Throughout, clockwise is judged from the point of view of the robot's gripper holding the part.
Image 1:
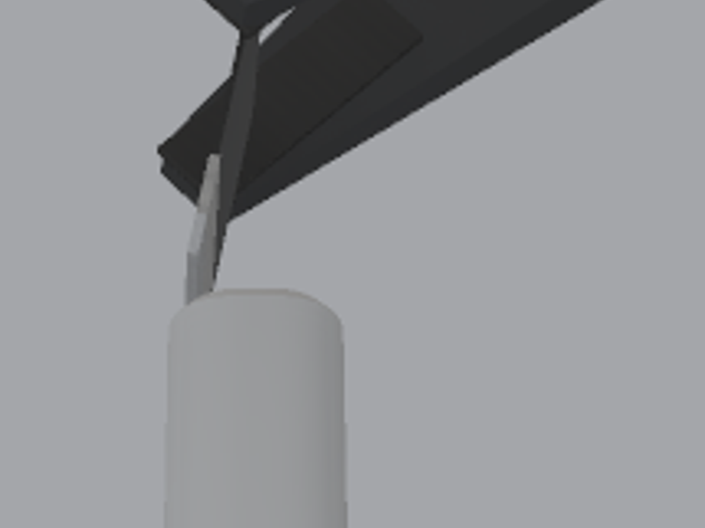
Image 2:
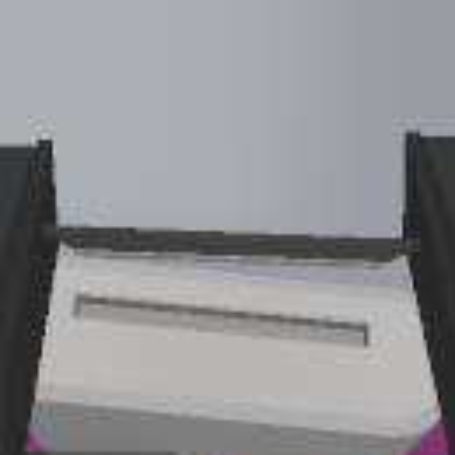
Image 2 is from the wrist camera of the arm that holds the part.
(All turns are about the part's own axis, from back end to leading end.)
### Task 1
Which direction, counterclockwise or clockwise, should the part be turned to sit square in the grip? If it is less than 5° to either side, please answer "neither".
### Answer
neither
